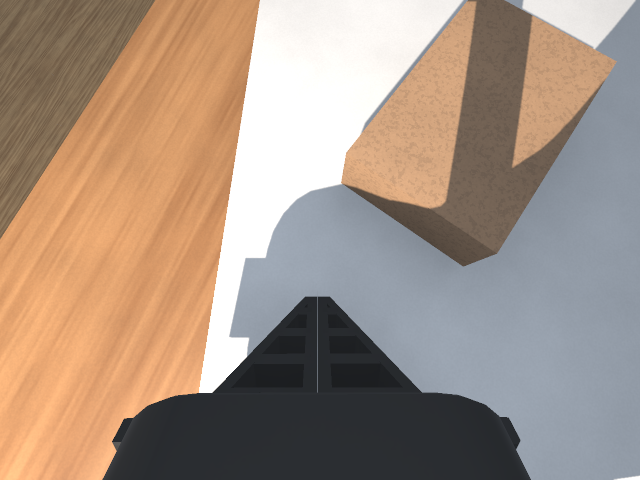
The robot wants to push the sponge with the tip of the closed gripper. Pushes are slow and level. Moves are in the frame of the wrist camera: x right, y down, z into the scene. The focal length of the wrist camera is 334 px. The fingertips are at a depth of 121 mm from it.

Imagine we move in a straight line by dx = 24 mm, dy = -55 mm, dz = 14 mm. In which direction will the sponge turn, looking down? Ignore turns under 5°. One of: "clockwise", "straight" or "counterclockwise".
clockwise

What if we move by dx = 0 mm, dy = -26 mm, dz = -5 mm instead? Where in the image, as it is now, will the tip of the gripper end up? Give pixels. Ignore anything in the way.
(317, 234)

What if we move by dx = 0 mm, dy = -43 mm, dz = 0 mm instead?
(317, 188)

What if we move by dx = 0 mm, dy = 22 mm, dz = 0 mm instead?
(317, 367)
